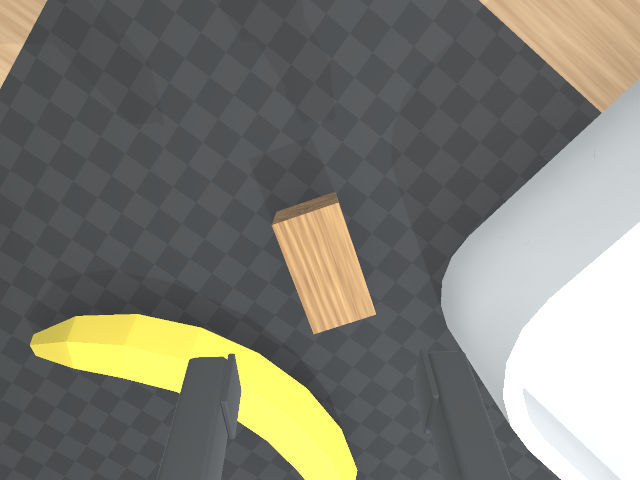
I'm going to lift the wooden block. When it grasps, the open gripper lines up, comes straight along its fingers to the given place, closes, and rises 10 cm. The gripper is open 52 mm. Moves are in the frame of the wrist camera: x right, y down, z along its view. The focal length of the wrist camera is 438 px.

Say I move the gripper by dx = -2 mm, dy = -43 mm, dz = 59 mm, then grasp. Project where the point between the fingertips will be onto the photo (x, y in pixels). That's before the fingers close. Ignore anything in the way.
(319, 228)

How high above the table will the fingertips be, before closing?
13 mm

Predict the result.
It's held firmly, and lifts cleanly.

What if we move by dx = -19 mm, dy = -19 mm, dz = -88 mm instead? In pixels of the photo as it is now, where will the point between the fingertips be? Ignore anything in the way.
(142, 443)

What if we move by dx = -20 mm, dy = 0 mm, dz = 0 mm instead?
(259, 369)

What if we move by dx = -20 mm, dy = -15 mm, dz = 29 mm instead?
(271, 304)
